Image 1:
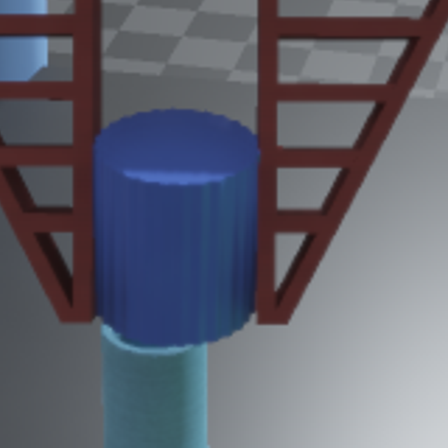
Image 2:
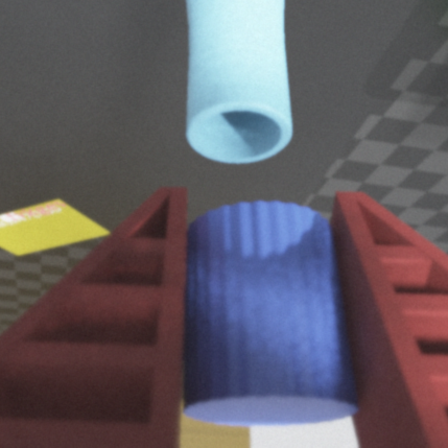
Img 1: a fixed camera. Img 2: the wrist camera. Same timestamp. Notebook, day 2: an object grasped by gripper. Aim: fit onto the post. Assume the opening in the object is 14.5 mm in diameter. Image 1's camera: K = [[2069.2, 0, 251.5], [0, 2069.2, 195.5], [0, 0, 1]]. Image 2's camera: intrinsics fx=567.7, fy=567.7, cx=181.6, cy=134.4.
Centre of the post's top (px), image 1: (153, 325)
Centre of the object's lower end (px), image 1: (174, 303)
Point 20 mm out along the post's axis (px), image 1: (152, 178)
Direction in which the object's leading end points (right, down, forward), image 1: [-0.03, 0.88, 0.47]
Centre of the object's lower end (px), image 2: (256, 235)
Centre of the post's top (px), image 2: (238, 136)
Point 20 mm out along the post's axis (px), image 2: (243, 297)
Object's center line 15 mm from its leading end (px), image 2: (265, 360)
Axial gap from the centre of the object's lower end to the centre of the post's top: 8.8 mm
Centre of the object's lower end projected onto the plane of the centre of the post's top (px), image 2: (254, 175)
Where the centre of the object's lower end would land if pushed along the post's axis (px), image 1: (175, 368)
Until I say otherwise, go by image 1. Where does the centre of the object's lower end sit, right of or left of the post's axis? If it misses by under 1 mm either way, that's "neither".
Right
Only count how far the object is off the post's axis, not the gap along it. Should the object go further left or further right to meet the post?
left
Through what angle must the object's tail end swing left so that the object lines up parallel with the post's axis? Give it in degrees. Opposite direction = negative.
1
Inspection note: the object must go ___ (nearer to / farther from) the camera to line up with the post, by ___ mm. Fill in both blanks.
Farther from, 9.4 mm
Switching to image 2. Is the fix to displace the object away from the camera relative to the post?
No
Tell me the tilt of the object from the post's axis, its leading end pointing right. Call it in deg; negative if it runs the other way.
-1
